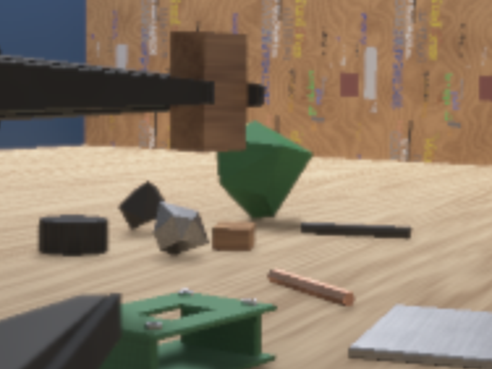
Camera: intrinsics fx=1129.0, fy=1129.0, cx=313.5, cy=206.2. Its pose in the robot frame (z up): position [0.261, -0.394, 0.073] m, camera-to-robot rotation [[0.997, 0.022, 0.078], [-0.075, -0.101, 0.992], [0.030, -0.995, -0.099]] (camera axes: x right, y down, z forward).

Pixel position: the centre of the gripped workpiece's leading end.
(208, 150)

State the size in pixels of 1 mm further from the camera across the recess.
0.7

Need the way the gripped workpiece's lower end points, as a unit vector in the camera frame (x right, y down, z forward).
[-0.02, 0.99, 0.12]

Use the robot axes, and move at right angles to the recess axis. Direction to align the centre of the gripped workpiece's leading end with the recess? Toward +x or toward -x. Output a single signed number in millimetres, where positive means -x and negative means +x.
7.7

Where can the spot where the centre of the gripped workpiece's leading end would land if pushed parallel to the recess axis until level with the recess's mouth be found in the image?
(205, 318)

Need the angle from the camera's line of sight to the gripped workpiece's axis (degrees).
86.0°

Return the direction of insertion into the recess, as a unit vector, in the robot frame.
[0.00, 0.00, -1.00]

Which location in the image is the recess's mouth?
(176, 311)

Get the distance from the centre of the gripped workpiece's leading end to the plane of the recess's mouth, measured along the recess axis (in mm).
42.7 mm

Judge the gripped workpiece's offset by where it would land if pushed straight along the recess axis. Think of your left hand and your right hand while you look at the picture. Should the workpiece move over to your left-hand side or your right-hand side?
It should move over to the left-hand side.

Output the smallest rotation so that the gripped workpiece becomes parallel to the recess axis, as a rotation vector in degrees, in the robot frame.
[-1, 1, 0]

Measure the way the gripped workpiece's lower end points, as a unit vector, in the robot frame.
[0.01, 0.02, -1.00]

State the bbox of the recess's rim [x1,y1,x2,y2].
[134, 303, 216, 320]

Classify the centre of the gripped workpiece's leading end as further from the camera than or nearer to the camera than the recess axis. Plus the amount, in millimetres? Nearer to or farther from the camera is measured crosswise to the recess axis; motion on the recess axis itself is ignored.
Can't tell exactly from this view: somewhere between 12.0 mm nearer and 3.0 mm further. I'd look again from closer, or from another side.

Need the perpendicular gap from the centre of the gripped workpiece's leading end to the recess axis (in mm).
11.7 mm
